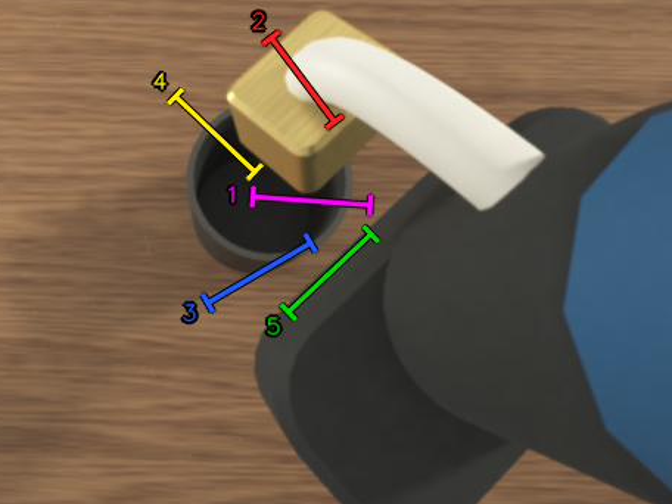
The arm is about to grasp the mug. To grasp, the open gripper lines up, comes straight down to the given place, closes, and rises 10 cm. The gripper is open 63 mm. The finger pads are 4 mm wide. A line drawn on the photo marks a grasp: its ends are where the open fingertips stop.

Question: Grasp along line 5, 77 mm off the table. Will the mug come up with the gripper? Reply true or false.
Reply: false
